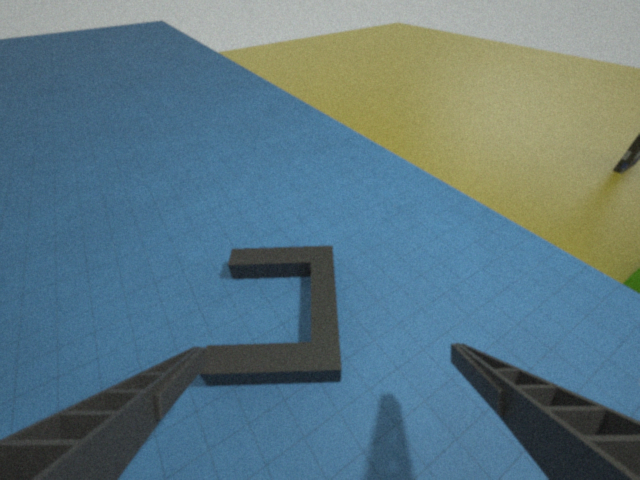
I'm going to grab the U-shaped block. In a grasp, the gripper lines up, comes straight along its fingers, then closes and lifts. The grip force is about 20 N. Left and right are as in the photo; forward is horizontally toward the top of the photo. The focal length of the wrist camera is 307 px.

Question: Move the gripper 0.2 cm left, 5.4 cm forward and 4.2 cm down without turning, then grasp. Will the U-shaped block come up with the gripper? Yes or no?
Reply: Yes

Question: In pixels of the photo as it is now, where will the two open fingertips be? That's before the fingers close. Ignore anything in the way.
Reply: (243, 307) and (405, 304)

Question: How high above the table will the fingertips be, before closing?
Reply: 0.7 cm
